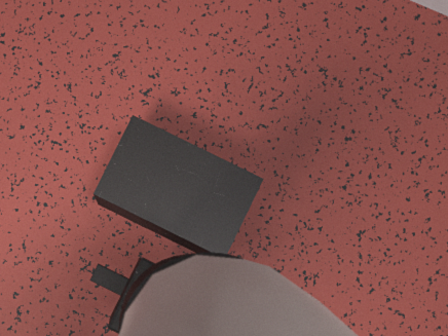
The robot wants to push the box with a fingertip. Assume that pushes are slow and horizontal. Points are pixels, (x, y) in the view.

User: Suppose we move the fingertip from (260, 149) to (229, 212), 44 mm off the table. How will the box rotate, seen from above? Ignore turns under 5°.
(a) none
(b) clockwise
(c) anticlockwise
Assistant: b
